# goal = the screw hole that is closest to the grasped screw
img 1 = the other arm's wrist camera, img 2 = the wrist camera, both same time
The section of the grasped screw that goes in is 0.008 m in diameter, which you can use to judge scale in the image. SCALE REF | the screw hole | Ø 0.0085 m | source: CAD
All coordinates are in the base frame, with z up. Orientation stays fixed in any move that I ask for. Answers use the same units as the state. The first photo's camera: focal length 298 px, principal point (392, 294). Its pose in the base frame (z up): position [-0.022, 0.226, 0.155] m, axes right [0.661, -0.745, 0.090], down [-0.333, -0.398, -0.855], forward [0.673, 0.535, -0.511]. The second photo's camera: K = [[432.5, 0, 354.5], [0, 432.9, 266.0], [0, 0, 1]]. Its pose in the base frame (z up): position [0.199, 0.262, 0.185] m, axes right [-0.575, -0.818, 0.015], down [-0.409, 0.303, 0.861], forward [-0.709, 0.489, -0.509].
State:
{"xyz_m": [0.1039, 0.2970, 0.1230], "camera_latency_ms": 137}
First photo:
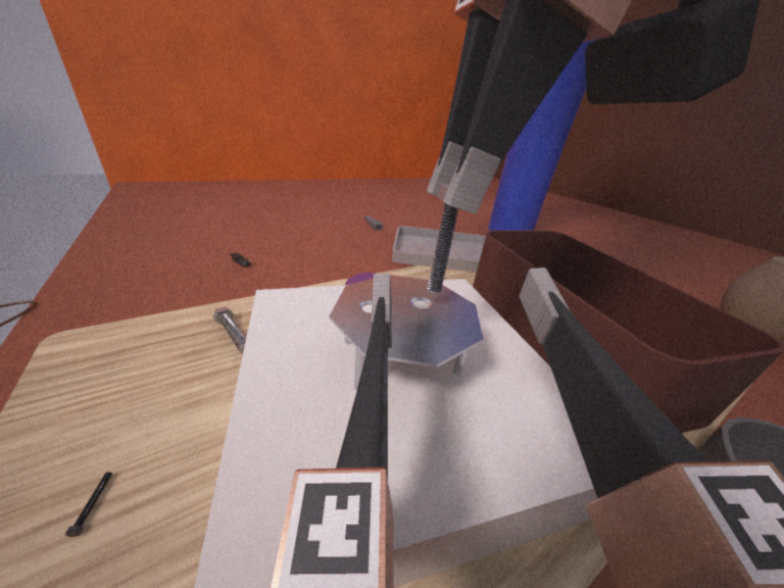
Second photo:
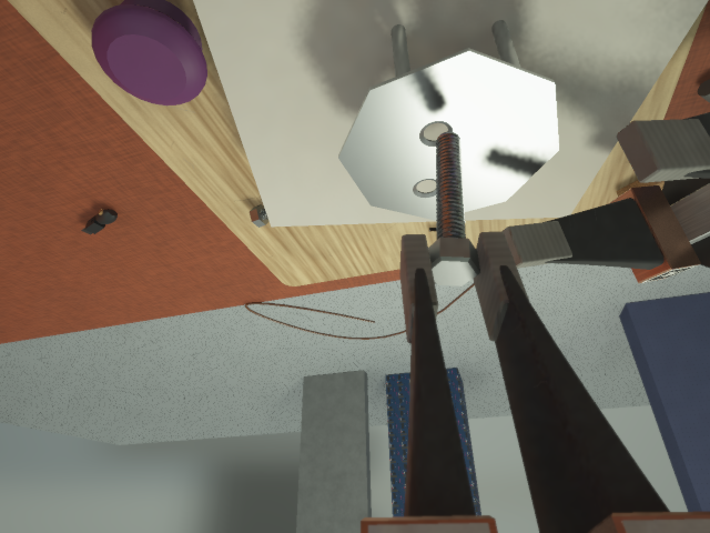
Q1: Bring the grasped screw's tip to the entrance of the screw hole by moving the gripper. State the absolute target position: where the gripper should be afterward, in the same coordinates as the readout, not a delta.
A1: [0.1010, 0.3017, 0.1144]
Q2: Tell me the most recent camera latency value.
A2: 137 ms
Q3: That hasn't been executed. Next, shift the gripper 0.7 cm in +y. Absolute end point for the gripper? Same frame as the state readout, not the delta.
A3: [0.1039, 0.3040, 0.1230]
